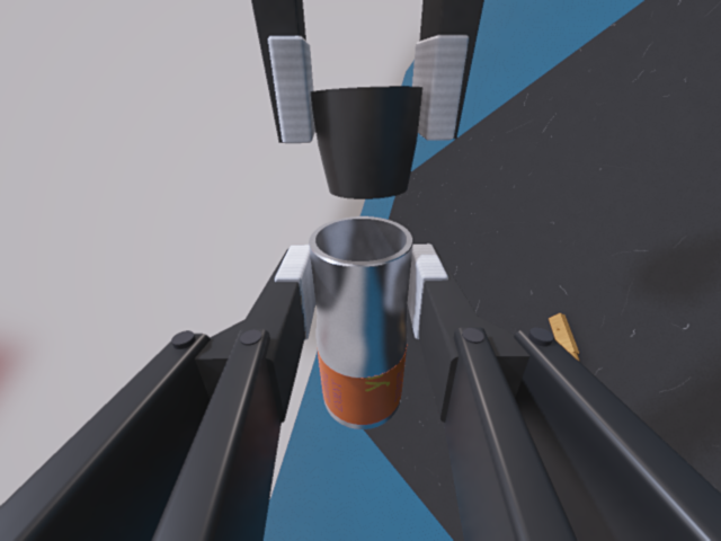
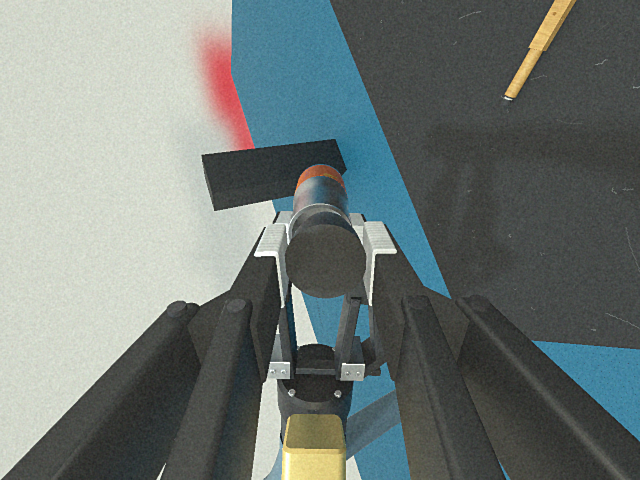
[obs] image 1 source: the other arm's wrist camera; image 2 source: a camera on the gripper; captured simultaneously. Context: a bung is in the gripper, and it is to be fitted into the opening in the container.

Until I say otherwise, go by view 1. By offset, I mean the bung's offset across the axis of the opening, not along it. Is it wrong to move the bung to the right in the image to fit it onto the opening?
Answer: Yes

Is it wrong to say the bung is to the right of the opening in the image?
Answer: No

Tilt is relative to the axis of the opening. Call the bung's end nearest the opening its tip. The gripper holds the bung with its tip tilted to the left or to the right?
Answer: The tip is tilted to the right.

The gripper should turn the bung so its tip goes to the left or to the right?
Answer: So the tip goes to the left.

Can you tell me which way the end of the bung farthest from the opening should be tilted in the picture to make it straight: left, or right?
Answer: Right

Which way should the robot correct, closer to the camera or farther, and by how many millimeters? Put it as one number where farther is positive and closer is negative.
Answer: -6.3 mm

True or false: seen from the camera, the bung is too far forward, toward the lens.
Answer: False

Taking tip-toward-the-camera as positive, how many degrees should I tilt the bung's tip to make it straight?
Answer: -6 degrees

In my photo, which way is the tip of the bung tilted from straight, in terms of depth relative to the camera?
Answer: Toward the camera
